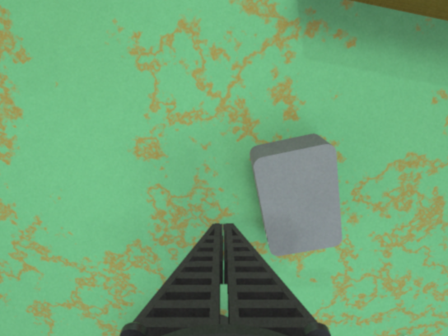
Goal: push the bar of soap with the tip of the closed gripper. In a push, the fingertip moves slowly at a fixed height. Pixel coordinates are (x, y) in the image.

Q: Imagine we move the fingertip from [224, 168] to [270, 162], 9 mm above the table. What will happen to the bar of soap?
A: It slides, and turns clockwise by about 20° (seen from above).
